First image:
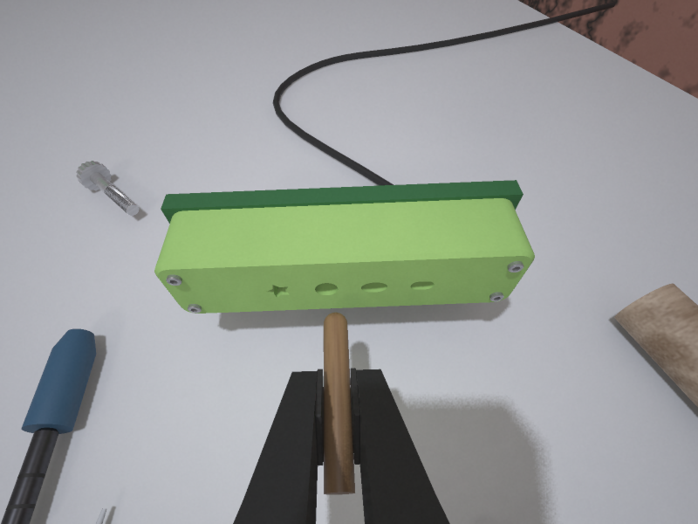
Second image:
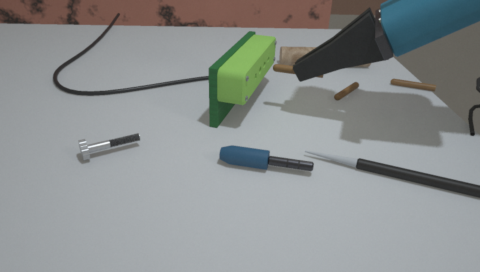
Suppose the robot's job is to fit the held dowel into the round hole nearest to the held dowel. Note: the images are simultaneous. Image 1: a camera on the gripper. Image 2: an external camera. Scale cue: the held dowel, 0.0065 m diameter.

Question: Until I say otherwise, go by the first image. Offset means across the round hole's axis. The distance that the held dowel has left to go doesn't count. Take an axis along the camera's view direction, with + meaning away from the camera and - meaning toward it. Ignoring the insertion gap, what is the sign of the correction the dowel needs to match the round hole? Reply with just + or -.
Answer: +

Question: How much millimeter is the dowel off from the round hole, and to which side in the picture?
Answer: 2 mm to the right
